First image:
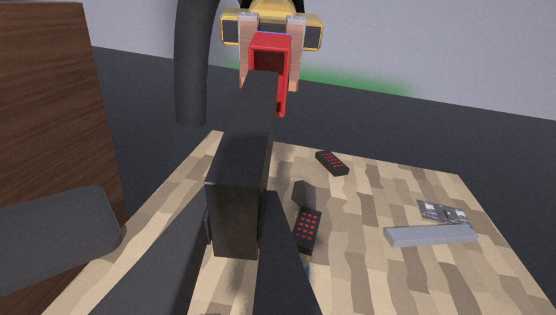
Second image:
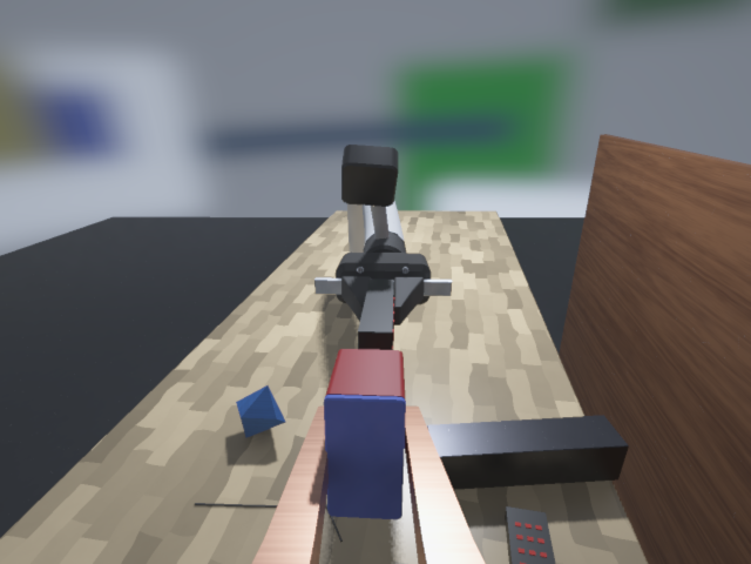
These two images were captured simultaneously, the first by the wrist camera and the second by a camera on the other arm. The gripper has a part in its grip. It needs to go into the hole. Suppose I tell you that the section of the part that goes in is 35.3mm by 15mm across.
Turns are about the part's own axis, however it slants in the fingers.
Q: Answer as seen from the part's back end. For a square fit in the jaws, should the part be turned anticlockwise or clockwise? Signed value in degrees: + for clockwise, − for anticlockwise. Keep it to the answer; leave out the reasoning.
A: 0
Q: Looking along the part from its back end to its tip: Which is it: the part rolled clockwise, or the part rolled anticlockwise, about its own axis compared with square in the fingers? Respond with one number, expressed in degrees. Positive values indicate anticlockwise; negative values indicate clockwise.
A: 0
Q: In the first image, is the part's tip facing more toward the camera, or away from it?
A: away
